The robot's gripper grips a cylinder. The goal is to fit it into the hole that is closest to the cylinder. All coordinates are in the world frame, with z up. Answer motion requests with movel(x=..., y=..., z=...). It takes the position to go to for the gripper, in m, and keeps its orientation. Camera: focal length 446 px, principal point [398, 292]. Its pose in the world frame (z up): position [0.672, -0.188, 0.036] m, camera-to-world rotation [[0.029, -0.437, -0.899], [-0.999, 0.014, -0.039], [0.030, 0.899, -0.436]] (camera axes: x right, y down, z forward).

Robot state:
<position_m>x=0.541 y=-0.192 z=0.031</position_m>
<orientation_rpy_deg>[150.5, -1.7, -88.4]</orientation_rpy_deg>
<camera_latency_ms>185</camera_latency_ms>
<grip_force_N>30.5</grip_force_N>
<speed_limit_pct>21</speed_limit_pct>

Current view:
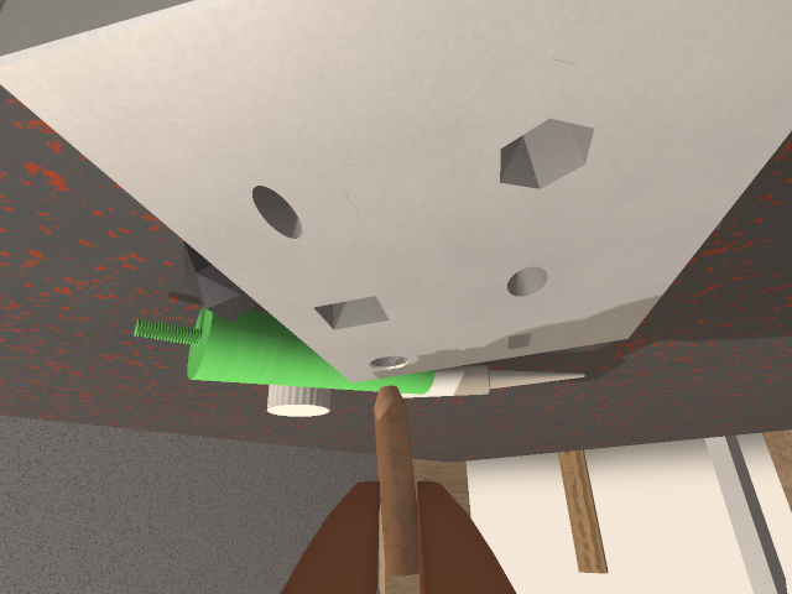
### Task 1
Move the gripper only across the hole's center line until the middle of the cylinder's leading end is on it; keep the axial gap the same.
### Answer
movel(x=0.543, y=-0.193, z=0.031)
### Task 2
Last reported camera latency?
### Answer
185 ms
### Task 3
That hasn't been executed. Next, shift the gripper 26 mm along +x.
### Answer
movel(x=0.567, y=-0.192, z=0.031)
